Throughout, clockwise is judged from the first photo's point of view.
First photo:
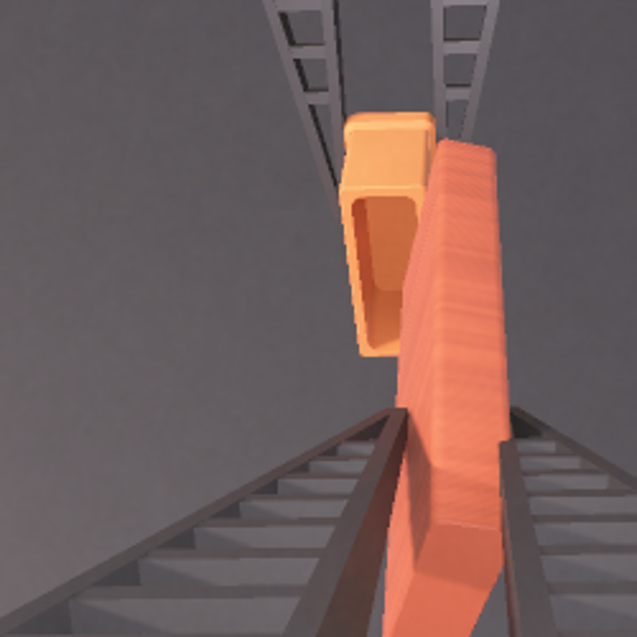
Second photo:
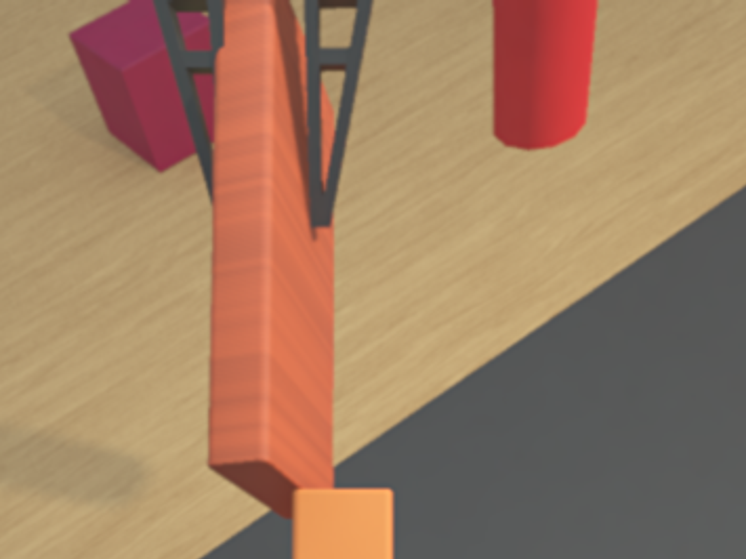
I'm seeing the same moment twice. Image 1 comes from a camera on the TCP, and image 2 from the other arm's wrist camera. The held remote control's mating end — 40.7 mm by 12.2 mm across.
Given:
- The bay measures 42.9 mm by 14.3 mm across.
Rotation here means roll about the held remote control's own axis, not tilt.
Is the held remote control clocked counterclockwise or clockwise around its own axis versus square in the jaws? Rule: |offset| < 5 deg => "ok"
Clockwise

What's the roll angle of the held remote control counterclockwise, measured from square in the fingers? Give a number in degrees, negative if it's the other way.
-15
